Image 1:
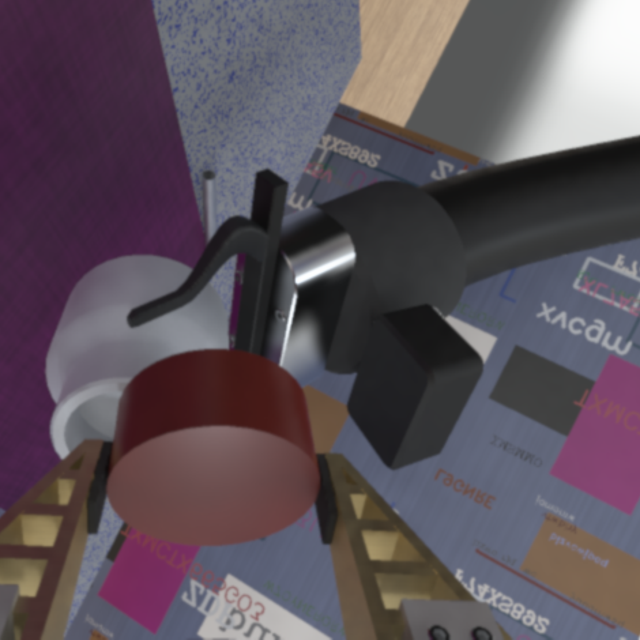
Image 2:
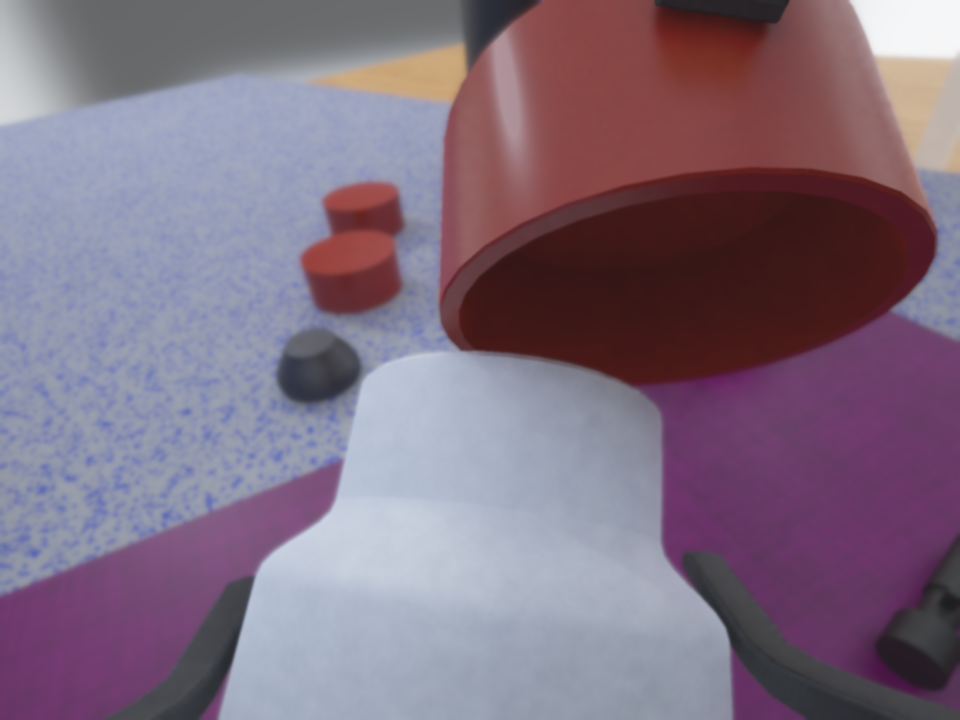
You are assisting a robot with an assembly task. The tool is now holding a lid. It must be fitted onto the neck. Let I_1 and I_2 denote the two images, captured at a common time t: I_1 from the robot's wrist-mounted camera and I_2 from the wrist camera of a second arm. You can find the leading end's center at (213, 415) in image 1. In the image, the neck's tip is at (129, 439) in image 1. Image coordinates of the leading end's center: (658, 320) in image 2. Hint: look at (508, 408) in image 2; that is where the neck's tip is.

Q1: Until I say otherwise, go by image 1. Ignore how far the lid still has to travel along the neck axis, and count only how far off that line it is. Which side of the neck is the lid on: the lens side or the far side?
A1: the lens side

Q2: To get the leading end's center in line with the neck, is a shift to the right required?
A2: no

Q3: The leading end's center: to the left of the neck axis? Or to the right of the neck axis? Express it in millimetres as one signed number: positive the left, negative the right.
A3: -24

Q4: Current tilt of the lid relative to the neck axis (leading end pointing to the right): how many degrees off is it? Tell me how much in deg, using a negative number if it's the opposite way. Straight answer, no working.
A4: -2

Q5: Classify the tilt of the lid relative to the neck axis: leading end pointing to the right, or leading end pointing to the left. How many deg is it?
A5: 2° left

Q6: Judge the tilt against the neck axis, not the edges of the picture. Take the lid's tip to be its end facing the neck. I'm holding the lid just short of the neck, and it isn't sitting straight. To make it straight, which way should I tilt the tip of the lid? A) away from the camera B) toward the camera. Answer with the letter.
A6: A

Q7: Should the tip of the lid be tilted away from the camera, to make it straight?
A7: Yes
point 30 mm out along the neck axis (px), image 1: (115, 523)
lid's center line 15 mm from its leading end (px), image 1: (214, 459)
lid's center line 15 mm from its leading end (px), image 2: (645, 216)
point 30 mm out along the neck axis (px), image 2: (526, 250)
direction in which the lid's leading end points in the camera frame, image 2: [0.00, 0.93, -0.36]
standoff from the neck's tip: 6 mm
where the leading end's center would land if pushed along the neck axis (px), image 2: (658, 364)
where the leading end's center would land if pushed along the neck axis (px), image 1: (213, 401)

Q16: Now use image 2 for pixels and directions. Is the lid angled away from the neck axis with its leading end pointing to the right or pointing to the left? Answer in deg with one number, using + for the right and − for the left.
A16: 7

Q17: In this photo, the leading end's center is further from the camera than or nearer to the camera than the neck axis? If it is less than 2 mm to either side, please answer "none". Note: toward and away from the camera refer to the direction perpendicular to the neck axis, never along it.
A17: nearer

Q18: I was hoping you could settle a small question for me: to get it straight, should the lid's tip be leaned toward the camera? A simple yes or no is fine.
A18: Yes

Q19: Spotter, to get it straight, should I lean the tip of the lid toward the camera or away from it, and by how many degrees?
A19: Toward the camera, 2°
